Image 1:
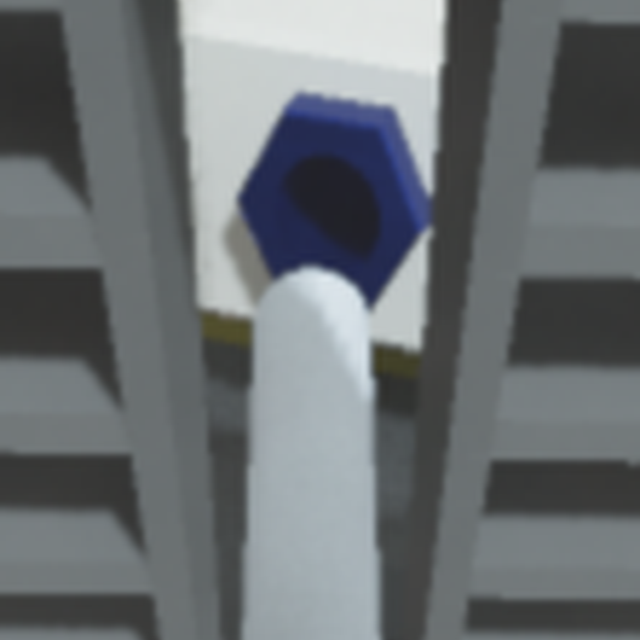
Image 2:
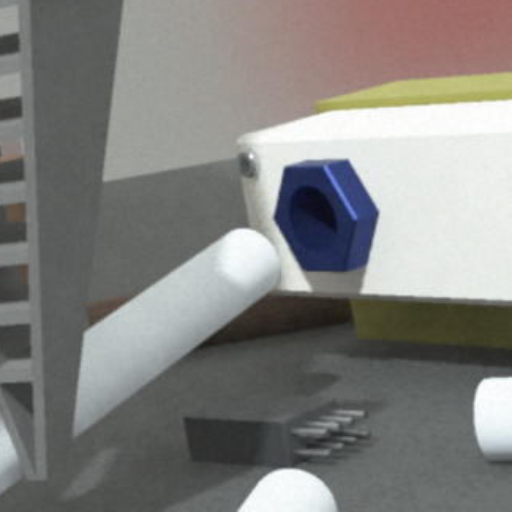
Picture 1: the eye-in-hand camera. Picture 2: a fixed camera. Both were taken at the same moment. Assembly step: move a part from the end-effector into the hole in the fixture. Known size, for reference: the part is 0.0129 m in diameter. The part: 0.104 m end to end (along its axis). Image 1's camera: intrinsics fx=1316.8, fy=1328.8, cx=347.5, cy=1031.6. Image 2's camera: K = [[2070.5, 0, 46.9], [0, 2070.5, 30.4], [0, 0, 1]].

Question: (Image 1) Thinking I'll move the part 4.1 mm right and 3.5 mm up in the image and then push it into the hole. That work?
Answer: Not yet. That move goes the wrong way. Swing the part's tail end 16° left and 9° up in the image, pivoting on its tip. Move the part 4.1 mm left and 3.5 mm up in the image. Then slide it straight in.
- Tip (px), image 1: [311, 328]
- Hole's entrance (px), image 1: [327, 217]
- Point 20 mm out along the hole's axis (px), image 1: [278, 287]
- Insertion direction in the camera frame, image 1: [0.27, -0.76, 0.60]
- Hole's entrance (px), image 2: [312, 219]
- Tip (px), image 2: [249, 261]
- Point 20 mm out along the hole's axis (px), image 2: [234, 243]
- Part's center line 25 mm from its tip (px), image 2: [178, 313]
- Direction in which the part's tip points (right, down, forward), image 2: [0.57, -0.27, 0.77]
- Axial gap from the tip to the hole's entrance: 20.8 mm
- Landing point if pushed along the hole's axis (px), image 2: [330, 236]
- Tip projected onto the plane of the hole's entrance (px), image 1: [359, 253]

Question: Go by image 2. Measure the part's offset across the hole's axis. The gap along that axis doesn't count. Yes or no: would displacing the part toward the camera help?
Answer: No
